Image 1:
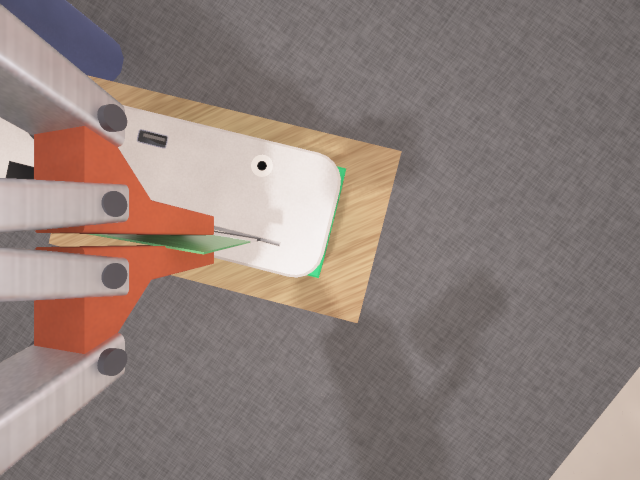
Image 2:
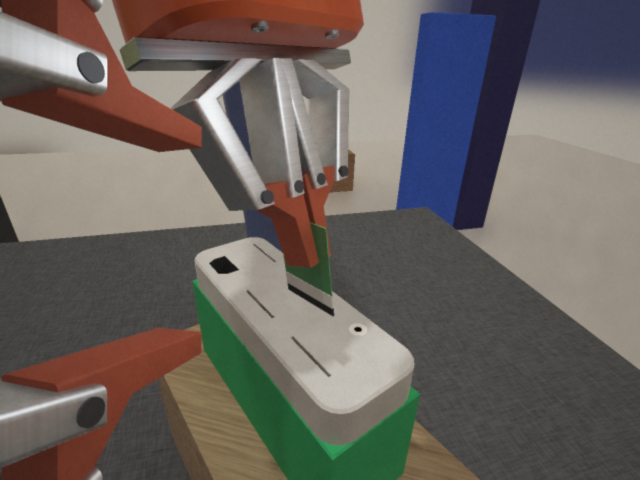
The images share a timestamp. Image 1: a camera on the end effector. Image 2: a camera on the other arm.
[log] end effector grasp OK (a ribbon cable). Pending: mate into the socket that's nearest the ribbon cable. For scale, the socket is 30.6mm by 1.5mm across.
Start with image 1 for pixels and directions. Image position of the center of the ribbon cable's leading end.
(218, 232)
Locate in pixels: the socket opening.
(245, 235)
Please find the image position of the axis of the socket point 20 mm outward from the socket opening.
(230, 236)
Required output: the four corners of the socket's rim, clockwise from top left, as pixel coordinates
(211, 225), (279, 242), (279, 246), (210, 228)
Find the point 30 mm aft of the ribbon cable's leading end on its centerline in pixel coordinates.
(166, 239)
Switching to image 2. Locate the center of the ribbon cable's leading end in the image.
(309, 301)
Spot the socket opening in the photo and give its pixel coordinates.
(309, 355)
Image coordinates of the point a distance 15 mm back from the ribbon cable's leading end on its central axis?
(306, 272)
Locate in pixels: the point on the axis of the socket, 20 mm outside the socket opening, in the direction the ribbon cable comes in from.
(310, 321)
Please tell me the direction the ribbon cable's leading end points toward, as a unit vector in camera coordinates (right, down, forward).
[0.09, 0.89, 0.45]
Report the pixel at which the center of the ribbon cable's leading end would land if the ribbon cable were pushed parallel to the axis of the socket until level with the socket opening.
(309, 352)
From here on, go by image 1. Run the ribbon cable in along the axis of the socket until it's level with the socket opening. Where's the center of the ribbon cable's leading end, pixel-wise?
(241, 232)
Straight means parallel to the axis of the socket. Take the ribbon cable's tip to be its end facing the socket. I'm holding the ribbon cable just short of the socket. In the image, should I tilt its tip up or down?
Down
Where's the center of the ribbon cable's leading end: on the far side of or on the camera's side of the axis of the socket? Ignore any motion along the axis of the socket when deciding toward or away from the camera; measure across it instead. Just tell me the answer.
Far side
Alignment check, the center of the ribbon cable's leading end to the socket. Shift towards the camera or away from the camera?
Towards
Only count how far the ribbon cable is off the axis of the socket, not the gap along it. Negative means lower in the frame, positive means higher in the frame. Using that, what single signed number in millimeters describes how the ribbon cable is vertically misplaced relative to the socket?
+1 mm
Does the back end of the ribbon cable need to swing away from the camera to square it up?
No
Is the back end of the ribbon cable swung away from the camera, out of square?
Yes
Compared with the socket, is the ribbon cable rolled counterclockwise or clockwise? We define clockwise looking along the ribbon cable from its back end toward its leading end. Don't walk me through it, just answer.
Counterclockwise
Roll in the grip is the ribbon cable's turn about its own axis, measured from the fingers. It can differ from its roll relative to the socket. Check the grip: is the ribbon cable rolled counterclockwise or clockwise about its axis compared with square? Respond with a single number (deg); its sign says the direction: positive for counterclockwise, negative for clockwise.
-9
